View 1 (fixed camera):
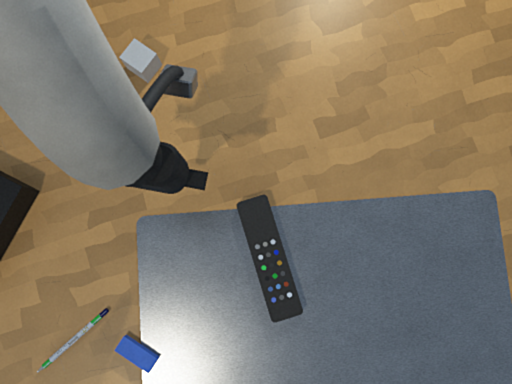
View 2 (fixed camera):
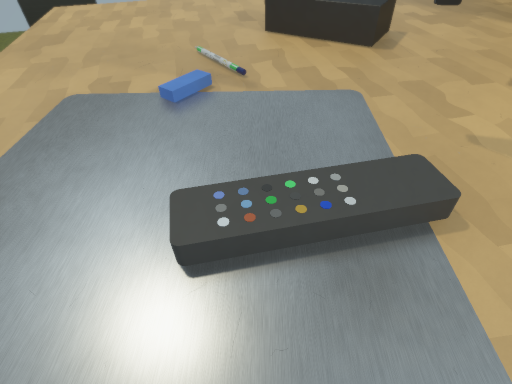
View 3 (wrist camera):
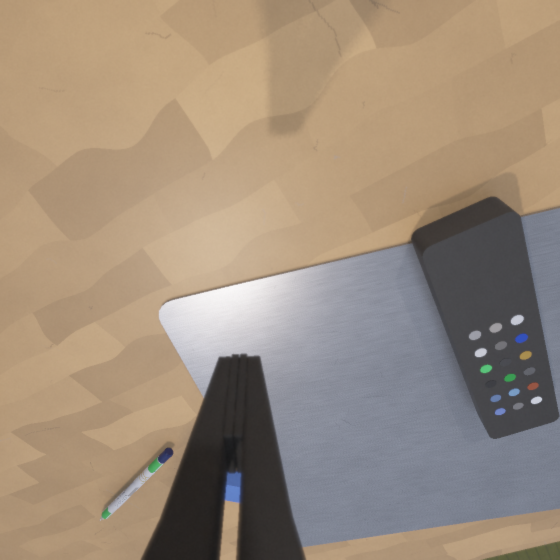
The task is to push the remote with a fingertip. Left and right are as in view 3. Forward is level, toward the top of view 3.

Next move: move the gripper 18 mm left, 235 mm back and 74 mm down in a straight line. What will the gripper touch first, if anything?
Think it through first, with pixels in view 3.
Path of the gripper's tip: (241, 371) to (239, 505)
Height above the table: 99 mm to 25 mm
Nothing is in the way.
Answer: Nothing
